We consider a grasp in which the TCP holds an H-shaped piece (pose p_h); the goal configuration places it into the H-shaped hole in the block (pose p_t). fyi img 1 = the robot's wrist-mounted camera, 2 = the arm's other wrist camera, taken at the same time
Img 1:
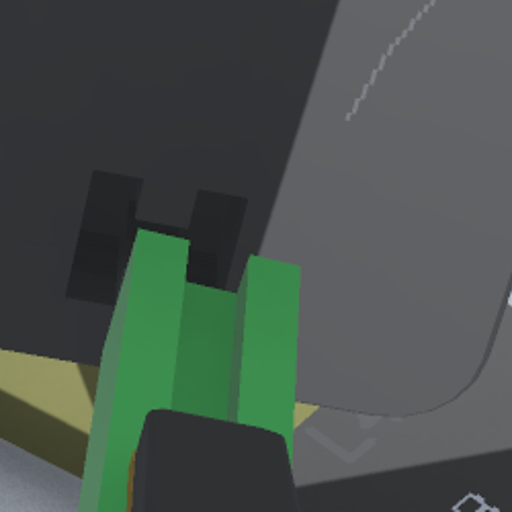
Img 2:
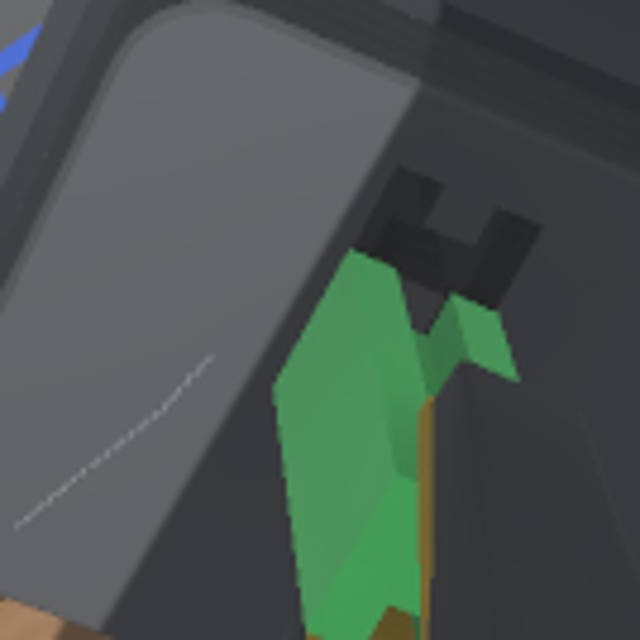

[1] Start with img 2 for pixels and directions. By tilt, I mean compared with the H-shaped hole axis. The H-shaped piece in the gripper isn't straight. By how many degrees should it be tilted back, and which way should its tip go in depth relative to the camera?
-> 3°, tip toward the camera
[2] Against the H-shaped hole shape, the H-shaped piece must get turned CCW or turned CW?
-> CCW
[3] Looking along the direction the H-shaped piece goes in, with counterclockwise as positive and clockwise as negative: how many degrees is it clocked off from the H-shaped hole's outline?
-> -2°
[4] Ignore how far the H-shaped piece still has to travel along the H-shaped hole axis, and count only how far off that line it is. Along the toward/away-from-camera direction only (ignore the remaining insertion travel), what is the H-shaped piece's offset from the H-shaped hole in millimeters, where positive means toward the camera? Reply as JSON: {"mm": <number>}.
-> {"mm": -0.9}
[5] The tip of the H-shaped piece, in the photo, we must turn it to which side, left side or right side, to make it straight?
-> right
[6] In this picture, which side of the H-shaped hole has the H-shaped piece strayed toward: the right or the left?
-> It has strayed toward the left.
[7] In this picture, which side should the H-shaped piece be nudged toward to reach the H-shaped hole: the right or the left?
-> It should be nudged toward the right.
